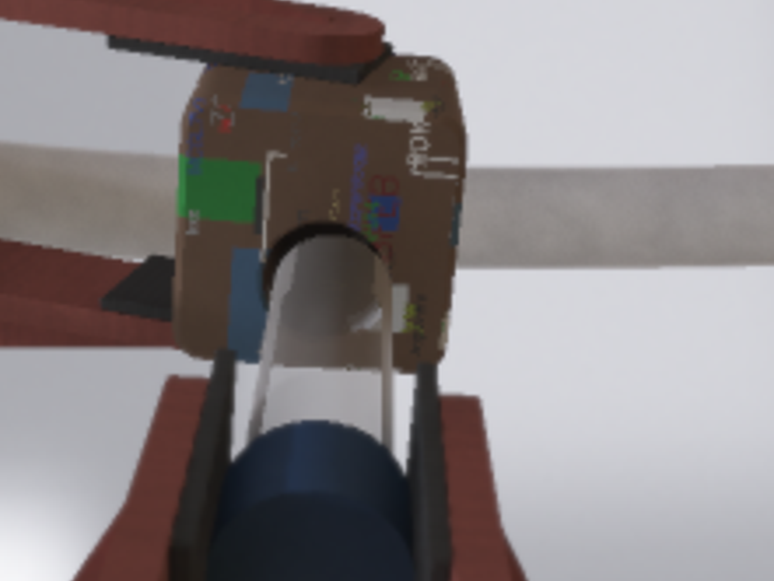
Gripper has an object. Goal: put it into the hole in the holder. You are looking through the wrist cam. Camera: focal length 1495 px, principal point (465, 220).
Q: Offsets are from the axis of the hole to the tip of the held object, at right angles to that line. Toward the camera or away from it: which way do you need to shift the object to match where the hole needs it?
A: Away
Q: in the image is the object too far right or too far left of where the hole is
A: too far right
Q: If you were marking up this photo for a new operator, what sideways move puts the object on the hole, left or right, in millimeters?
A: Left, 1.3 mm
